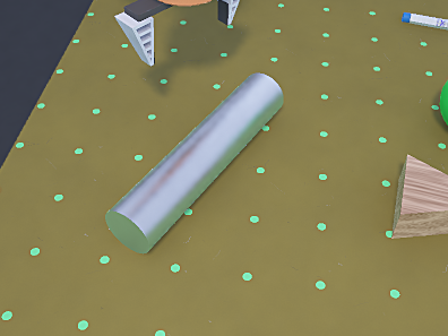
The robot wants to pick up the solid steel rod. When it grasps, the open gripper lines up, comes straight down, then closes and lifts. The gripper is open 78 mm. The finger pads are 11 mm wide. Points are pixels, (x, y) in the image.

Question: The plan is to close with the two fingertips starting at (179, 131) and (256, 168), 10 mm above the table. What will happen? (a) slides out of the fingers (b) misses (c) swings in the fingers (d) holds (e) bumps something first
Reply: c
